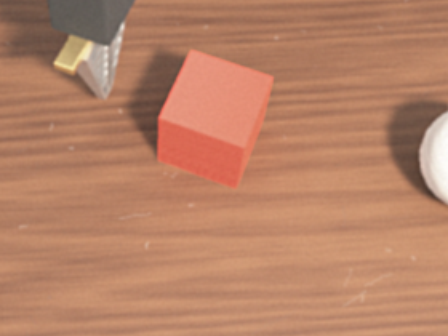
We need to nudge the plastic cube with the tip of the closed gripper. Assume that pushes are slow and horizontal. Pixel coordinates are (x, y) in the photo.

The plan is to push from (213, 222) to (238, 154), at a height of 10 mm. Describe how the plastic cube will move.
It slides, and turns counterclockwise by about 40° (seen from above).

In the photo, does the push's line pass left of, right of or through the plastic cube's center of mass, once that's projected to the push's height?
Right of it

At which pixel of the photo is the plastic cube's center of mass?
(213, 120)

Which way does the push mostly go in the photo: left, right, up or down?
up
